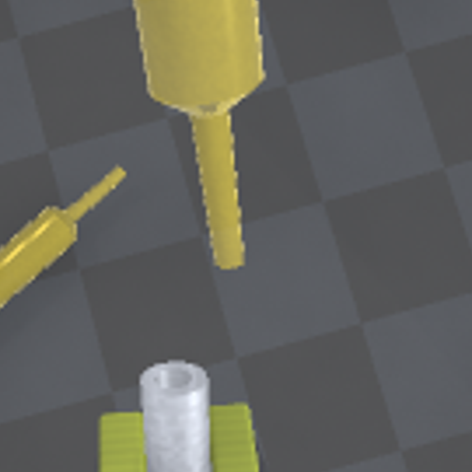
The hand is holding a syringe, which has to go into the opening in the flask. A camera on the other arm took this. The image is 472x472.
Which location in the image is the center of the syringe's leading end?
(229,260)

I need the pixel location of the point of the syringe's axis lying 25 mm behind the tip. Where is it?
(202,58)

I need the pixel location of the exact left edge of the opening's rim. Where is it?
(154,379)

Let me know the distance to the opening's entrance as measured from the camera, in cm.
11.7 cm

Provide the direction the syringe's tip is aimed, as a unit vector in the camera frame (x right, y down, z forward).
[0.16, 0.84, 0.51]

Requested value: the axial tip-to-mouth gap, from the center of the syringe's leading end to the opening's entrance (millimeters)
17.9 mm

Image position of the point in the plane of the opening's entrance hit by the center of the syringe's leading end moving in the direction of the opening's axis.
(233,392)

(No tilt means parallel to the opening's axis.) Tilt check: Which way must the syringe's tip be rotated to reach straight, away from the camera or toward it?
The tip must be rotated 9.5° toward the camera.

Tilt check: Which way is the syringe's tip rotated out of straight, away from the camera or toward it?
The tip is rotated 9.5° away from the camera.

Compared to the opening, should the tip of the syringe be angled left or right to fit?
Left.

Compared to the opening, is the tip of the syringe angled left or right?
Right.

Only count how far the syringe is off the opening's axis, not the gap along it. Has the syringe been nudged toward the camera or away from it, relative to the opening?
Toward it
